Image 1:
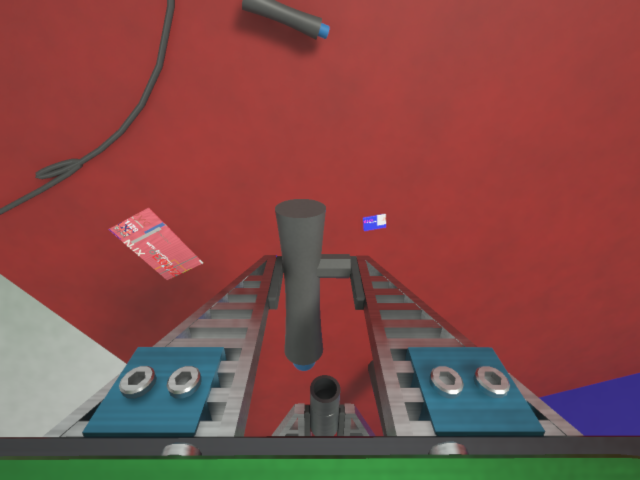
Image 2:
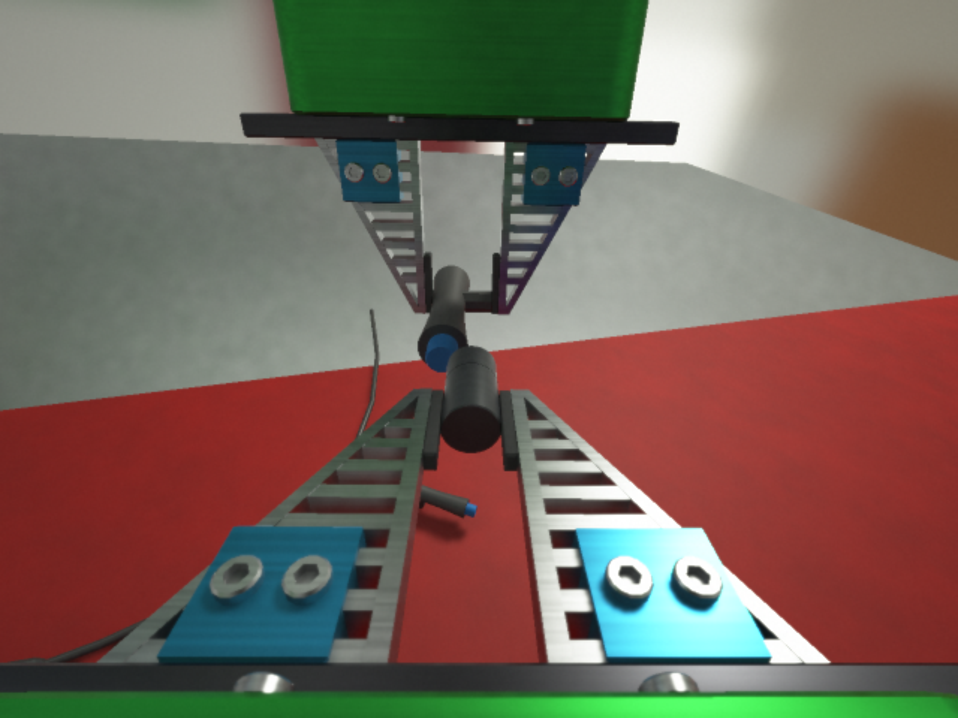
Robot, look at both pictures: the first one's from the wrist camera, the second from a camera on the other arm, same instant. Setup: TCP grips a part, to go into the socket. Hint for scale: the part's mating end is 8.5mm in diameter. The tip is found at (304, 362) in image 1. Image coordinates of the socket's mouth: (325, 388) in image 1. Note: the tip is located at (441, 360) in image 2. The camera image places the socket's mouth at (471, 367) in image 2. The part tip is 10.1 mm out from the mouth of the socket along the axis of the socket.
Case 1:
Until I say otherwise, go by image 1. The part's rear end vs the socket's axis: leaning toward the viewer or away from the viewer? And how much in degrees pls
0 degrees
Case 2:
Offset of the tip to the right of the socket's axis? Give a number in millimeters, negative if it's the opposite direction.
-8
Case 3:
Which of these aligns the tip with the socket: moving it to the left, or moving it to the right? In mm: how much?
right, 8 mm
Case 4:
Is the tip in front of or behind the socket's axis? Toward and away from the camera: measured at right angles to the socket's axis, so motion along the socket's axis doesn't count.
behind
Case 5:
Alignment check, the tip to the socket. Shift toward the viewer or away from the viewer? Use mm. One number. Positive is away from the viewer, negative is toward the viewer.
-4
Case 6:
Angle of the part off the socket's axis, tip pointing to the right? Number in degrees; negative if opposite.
0
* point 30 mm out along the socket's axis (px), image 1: (326, 330)
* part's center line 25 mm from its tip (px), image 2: (446, 321)
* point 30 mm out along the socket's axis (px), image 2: (472, 317)
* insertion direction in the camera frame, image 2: [0.01, 0.48, -0.88]
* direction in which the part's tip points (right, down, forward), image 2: [0.01, 0.47, -0.88]
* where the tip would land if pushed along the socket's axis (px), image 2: (438, 380)
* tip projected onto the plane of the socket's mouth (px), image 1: (304, 379)
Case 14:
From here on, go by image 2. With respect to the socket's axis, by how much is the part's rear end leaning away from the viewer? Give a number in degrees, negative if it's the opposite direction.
0
